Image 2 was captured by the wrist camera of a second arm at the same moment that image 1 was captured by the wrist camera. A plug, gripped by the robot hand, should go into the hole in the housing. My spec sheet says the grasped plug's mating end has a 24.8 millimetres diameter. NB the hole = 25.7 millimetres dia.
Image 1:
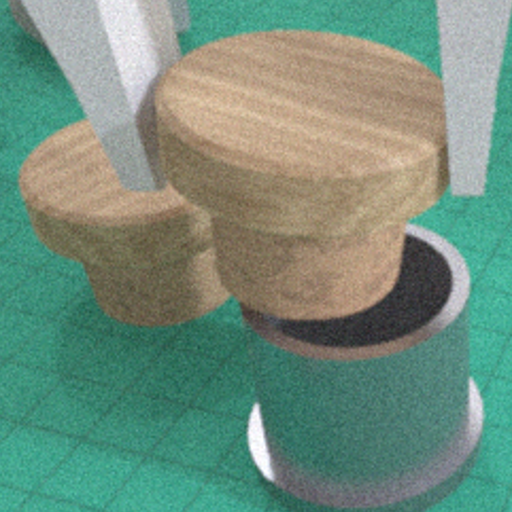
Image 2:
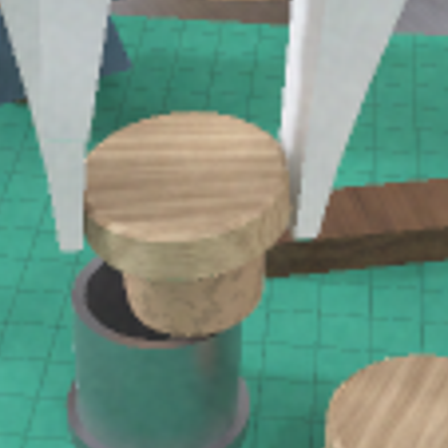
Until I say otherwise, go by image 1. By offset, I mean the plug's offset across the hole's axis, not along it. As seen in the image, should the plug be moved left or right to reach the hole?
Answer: Right

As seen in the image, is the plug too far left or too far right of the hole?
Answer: Too far left

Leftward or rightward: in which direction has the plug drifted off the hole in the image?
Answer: Leftward

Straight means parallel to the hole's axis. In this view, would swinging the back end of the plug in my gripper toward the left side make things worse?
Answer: No

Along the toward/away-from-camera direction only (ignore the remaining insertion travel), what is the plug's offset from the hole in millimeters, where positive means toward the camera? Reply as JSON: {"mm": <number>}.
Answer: {"mm": -3.5}
